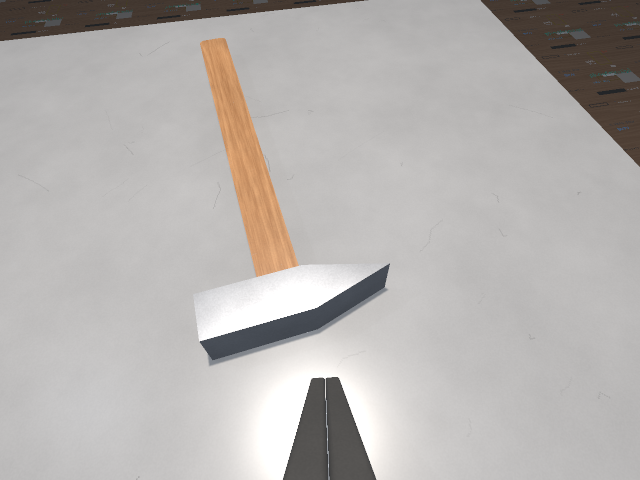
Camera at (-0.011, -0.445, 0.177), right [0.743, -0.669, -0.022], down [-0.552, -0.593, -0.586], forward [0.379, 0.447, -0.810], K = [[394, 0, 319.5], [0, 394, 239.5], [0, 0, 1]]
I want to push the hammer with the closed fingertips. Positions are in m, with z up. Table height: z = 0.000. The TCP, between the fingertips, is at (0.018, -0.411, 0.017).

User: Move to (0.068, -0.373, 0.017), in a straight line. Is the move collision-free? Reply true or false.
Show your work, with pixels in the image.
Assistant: Path of the gripper's tip: (325, 386) to (348, 256)
Height above the table: 0.017 m to 0.017 m
After 0.034 m, a finger hits the hammer at (327, 301).
Answer: false

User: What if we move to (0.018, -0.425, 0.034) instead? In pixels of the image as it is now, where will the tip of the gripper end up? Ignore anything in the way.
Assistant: (351, 401)

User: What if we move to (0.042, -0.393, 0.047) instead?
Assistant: (337, 283)

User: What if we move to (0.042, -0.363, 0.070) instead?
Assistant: (283, 199)

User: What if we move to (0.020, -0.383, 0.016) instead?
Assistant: (283, 334)

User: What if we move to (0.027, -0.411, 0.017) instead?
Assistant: (341, 371)
